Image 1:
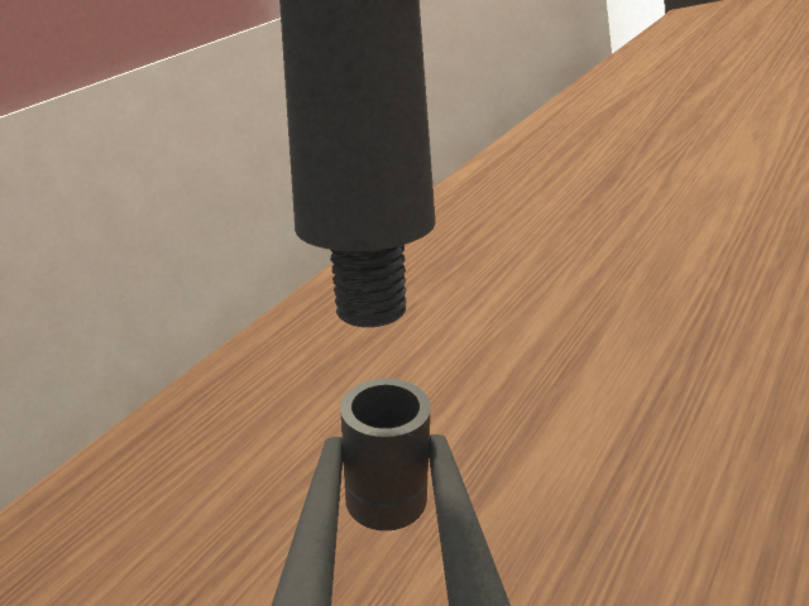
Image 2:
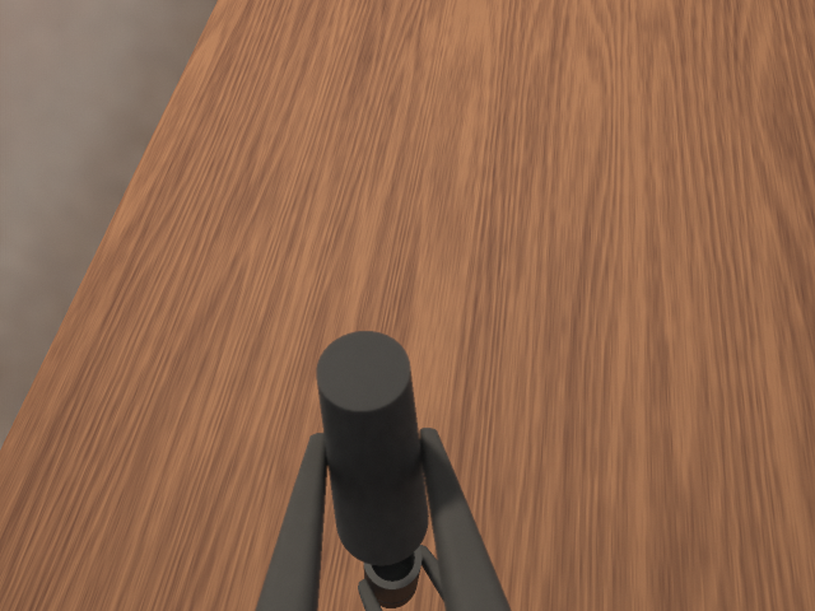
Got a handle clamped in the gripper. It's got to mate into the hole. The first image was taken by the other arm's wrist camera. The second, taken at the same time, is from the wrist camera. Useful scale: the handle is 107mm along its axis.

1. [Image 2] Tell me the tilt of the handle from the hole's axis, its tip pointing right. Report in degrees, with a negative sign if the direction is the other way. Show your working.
Tip at (385, 537)
50 mm back along its center line: (377, 480)
If it were straight, that would be at (386, 479)
The difference has a component of 8.6 px left
At about 3.68 px/mm, that's 8.6 / 3.68 = 2.3 mm
Its rear end leans asin(2.3 / 50) = 3° that way, so its tip points right
Answer: 3
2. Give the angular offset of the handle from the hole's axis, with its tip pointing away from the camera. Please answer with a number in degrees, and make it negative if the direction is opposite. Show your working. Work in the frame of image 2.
Tip at (385, 537)
50 mm back along its center line: (377, 480)
If it were straight, that would be at (386, 479)
The difference has a component of 1.4 px closer to the camera
At about 3.56 px/mm, that's 1.4 / 3.56 = 0.4 mm
Its rear end leans asin(0.4 / 50) = 0° that way
Answer: 0
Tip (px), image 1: (371, 310)
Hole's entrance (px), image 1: (385, 405)
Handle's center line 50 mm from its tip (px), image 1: (354, 71)
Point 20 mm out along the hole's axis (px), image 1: (385, 336)
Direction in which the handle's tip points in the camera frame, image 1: [0.03, 0.88, 0.48]
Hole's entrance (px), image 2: (392, 557)
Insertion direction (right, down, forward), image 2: [-0.04, 0.62, 0.78]
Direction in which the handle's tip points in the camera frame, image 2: [0.01, 0.61, 0.79]
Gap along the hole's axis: 26.1 mm
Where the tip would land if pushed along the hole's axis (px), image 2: (384, 559)
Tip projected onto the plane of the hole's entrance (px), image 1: (373, 403)
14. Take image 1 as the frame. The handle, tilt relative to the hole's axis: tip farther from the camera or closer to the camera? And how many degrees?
Closer, 1°
